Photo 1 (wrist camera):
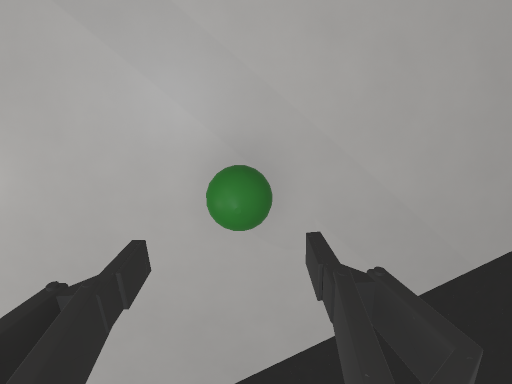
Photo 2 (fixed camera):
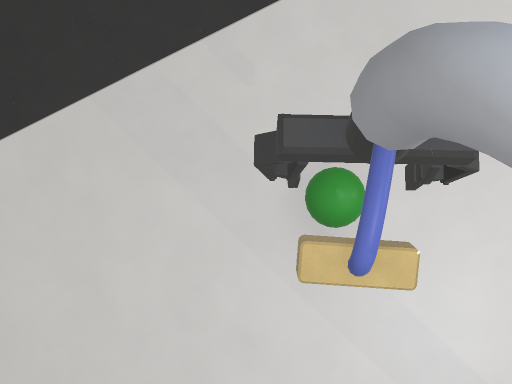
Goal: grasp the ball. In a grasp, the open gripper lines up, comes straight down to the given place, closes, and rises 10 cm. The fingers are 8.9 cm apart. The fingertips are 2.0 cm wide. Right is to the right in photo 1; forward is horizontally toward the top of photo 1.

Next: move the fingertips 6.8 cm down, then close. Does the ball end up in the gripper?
No.

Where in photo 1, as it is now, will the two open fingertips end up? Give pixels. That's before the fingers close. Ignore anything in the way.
[178, 210] and [290, 205]

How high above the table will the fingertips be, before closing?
5.3 cm
